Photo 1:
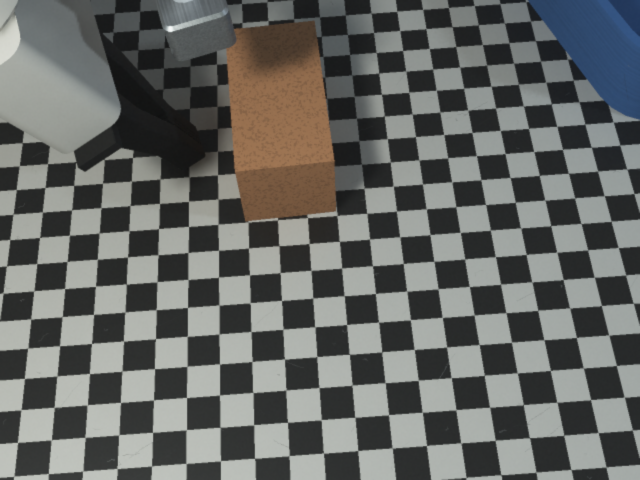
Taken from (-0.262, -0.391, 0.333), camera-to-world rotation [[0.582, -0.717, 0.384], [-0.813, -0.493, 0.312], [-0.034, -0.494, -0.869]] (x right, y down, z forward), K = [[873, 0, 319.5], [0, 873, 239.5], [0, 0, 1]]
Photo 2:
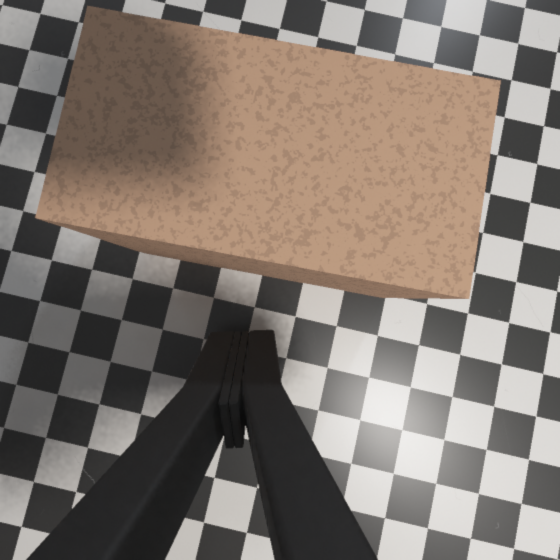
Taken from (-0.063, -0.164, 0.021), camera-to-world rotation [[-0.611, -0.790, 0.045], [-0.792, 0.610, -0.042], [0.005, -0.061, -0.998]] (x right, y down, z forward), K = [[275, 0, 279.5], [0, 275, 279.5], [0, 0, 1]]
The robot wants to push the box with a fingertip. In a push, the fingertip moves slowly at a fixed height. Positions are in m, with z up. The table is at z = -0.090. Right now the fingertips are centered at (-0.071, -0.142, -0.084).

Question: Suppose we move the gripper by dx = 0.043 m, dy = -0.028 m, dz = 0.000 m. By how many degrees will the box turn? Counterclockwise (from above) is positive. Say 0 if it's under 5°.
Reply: -14
